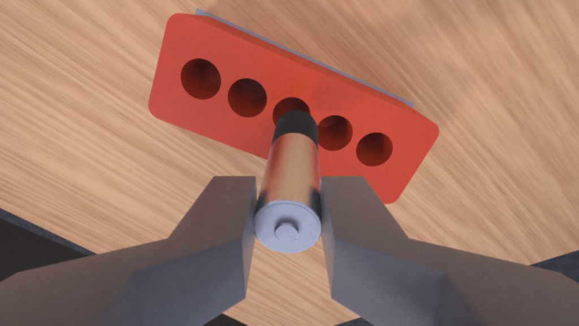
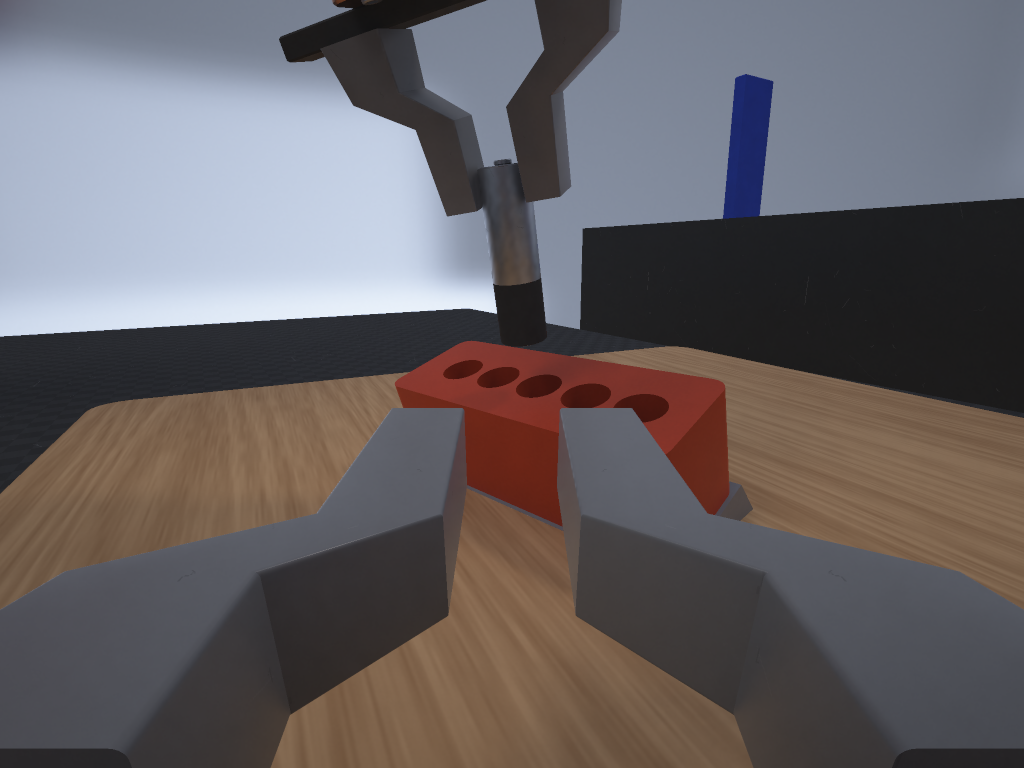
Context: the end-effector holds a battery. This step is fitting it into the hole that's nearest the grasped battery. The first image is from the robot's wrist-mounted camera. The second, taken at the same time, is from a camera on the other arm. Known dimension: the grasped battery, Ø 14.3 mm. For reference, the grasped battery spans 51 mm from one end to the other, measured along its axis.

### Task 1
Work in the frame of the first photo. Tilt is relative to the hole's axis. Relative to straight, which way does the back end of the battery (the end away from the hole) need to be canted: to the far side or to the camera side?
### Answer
Camera side
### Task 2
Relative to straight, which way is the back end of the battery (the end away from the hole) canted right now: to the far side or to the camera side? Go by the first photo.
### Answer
Far side
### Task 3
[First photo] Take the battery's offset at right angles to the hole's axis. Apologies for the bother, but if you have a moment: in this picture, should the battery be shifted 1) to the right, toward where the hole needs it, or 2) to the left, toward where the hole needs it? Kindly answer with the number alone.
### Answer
2
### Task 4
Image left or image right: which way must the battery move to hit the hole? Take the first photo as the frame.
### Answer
Image left
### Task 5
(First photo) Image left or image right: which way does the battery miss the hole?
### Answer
Image right
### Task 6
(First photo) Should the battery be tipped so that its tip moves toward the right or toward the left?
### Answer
Its tip should move toward the left.
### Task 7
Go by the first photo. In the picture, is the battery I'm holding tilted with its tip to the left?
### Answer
No
